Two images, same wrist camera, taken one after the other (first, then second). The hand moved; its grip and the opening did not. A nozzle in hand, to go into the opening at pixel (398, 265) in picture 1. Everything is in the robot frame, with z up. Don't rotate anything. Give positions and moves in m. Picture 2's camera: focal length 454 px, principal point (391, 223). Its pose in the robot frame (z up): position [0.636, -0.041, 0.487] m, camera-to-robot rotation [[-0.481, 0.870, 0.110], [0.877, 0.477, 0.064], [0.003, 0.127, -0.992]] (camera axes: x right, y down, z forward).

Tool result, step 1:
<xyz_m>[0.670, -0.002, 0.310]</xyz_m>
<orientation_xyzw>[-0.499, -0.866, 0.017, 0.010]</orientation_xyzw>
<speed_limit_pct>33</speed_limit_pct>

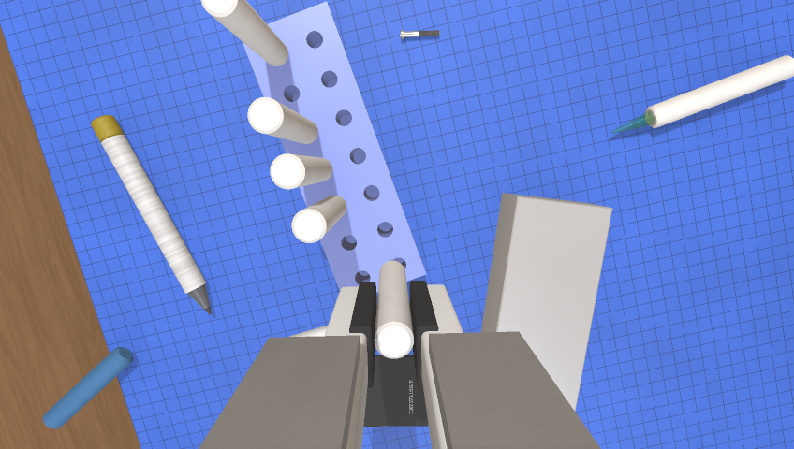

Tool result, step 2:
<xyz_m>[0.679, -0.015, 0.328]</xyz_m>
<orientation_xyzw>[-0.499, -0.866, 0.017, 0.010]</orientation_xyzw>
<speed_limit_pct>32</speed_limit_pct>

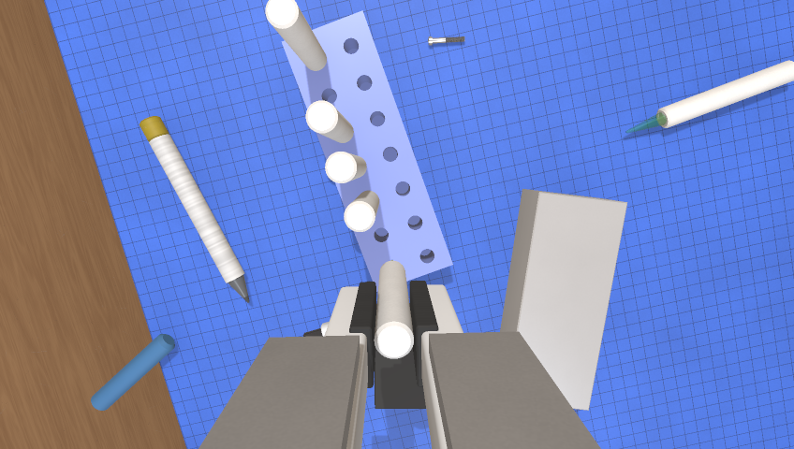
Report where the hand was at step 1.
[0.670, -0.002, 0.310]
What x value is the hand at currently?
0.679
